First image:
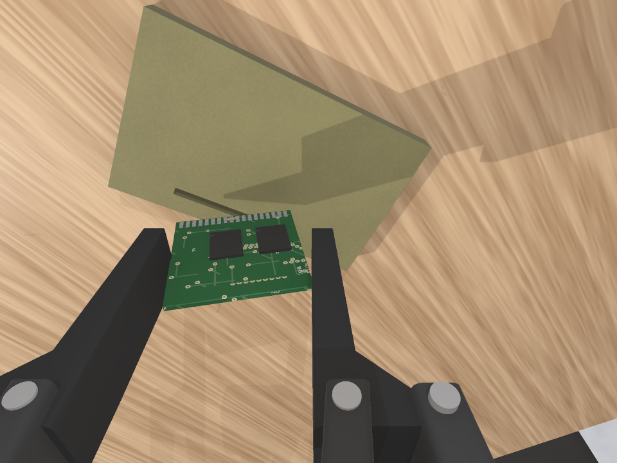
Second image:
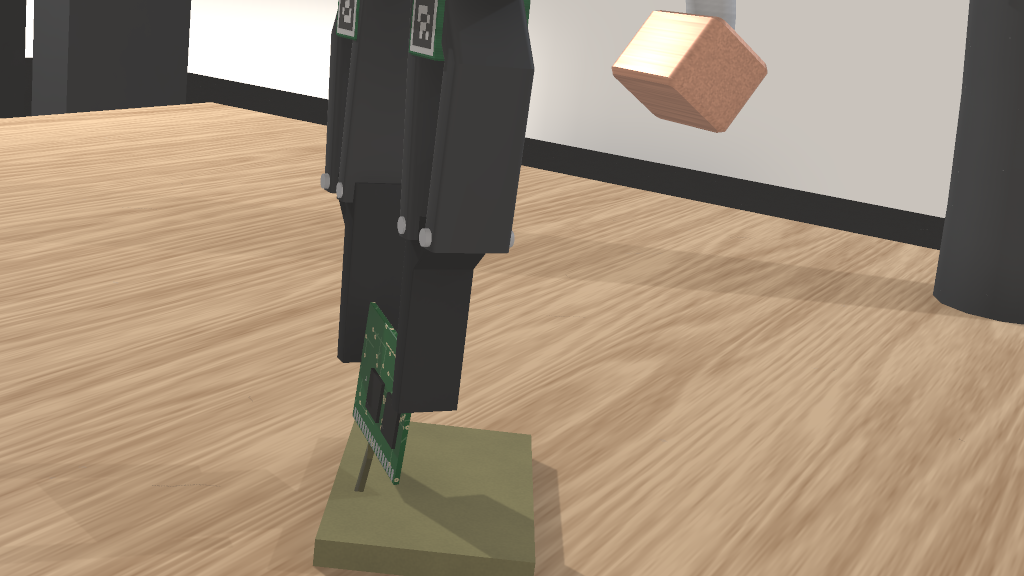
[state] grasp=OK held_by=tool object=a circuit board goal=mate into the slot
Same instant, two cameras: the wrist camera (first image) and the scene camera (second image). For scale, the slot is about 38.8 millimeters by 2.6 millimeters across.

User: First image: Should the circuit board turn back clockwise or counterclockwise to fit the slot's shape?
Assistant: clockwise
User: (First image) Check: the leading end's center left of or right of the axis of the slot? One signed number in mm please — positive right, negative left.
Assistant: 2.4
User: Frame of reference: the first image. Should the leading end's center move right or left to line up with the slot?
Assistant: Left
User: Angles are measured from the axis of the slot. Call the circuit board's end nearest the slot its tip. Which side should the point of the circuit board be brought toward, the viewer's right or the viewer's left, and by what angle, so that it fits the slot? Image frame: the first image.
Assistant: The viewer's right, 9°
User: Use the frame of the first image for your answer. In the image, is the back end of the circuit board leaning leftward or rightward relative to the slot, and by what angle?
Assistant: Rightward, 9°
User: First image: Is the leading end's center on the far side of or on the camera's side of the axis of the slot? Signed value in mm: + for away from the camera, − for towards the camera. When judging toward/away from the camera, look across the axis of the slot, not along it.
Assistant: -1.9
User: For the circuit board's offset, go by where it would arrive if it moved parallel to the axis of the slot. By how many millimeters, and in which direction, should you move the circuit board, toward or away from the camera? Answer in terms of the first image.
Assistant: 1.9 mm away from the camera
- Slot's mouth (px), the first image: [229, 211]
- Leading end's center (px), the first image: [234, 217]
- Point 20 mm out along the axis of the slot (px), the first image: [220, 244]
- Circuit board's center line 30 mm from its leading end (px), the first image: [239, 275]
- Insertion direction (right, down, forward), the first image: [-0.04, -0.56, 0.82]
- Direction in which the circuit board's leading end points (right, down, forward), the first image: [-0.20, -0.56, 0.81]
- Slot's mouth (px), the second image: [366, 465]
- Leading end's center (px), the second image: [374, 449]
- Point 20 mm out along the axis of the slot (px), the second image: [372, 401]
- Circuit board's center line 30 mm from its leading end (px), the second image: [389, 358]
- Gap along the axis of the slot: 6.1 mm
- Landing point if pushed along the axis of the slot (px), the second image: [372, 468]
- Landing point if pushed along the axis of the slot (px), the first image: [237, 208]
